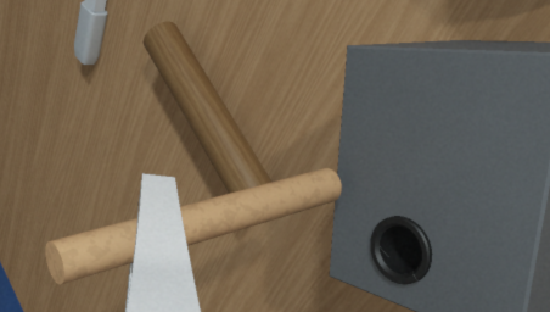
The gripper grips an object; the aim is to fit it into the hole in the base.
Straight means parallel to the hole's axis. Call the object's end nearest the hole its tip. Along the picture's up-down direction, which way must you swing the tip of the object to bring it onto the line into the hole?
Downward

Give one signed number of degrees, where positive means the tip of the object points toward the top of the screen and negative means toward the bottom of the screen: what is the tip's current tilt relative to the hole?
3

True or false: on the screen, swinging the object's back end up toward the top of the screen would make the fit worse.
False

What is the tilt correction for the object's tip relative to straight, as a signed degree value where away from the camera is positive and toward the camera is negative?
+2°

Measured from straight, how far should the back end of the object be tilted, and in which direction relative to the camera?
2°, toward the camera

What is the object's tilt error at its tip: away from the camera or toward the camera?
The tip is off by 2° toward the camera.

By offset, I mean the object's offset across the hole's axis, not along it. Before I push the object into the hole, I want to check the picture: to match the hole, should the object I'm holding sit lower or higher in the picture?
lower

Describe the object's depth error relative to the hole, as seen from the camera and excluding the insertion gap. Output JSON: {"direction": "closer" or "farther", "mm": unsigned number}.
{"direction": "farther", "mm": 14.9}
